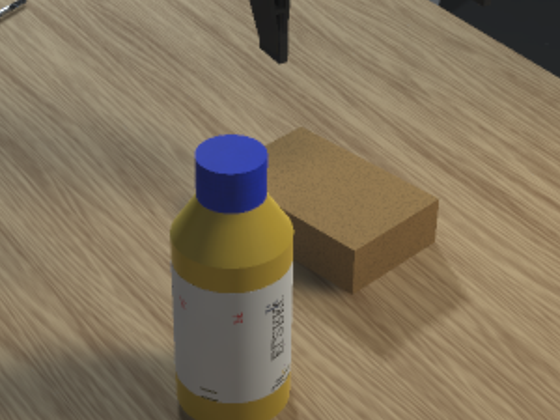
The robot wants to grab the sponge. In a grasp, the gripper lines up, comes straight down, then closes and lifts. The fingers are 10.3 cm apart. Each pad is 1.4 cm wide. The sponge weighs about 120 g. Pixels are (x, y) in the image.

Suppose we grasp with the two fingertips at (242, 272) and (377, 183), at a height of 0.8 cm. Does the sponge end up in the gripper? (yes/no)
yes
